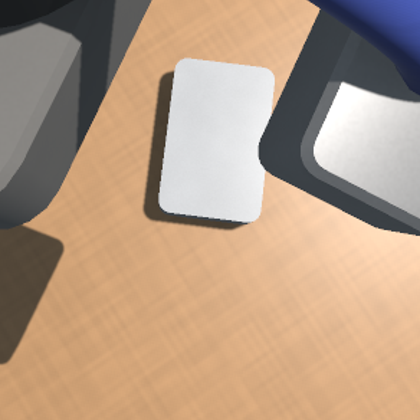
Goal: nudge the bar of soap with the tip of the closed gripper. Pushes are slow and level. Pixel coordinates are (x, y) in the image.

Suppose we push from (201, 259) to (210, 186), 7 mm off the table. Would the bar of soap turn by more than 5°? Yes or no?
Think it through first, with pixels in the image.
In the image, it goes mostly up.
The center of mass is at (215, 142).
The push's line passes through the center of mass.
Pushing up, through the center of mass, slides it with almost no turn.
Answer: No
